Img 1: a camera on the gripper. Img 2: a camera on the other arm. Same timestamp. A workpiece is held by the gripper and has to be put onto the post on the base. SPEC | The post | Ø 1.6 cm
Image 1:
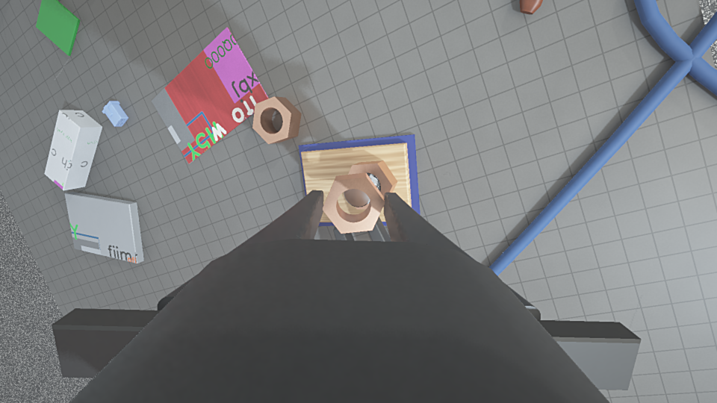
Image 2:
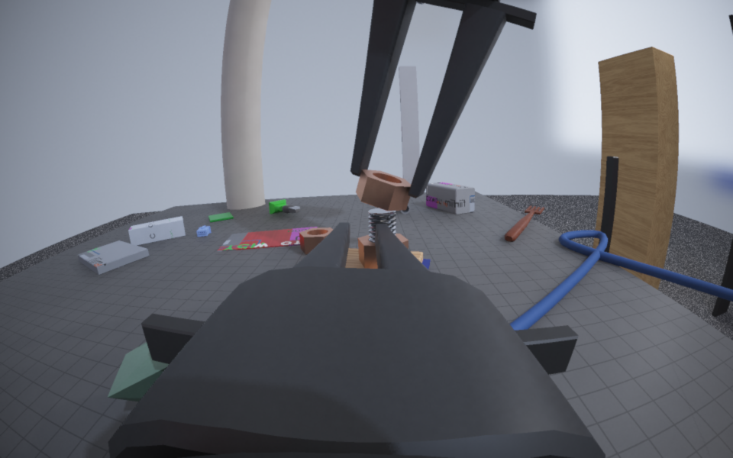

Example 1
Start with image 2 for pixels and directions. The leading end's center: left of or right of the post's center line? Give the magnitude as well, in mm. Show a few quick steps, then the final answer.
Leading end at (380, 201), post at (381, 210)
Gap along the axis ≈ 5.5 mm
Pushed straight on, it lands at (380, 211)
Its miss has a component of 1.2 px left
Scale that way ≈ 1.82 px/mm
Offset = 1.2 / 1.82 = 0.7 mm
Answer: 0.7 mm left
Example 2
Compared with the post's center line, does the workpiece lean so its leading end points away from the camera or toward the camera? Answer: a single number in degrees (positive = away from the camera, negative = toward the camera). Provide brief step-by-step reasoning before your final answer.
If it were straight, the workpiece would be seen about 80° from end-on
It's seen about 74° from end-on
Its tail end leans 80 - 74 = 6° toward the camera, so its leading end points away from the camera
Answer: +6
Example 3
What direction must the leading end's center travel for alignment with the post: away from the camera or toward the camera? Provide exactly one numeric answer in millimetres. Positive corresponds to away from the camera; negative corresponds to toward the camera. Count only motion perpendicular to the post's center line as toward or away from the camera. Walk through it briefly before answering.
Image 2: leading end at (380, 201), post at (381, 210)
Image 1: leading end at (353, 199), post at (357, 193)
Let g be the gap along the axis, d the offset away from image 2's camera, and s the offset to the right in image 2
s ≈ -0.7 mm
In image 2 it looks 5.0 mm out along the axis: 0.98 g + 0.2 d = 5.0
In image 1 it looks 1.6 mm across the axis (down is positive): -0.97 d + 0.25 s = 1.6
Solving: g = 5.5 mm, d = -1.8 mm
Answer: +1.8
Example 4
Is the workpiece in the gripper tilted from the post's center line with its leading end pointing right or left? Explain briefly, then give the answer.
Leading end at (380, 201)
10 mm back along its center line: (385, 184)
If it were straight, that would be at (379, 183)
The difference has a component of 5.7 px right
At about 1.86 px/mm, that's 5.7 / 1.86 = 3.1 mm
Its tail end leans asin(3.1 / 10) = 18° that way, so its leading end points left
Answer: left
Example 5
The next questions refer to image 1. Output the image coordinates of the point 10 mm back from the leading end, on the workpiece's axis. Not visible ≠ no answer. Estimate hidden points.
(353, 204)
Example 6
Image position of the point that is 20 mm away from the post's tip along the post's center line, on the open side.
(343, 202)
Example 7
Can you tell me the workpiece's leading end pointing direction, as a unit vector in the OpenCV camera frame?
[-0.01, -0.24, 0.97]
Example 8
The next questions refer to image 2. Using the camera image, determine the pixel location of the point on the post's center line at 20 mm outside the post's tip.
(380, 174)
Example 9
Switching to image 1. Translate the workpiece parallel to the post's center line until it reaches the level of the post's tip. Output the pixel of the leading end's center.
(357, 196)
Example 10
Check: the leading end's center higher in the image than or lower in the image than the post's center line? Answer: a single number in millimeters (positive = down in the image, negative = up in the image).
+1.9
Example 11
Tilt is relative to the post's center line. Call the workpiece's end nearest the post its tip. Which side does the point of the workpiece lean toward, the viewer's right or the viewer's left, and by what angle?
The viewer's left, 19°
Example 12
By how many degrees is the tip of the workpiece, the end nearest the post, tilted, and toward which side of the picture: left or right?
19° to the left
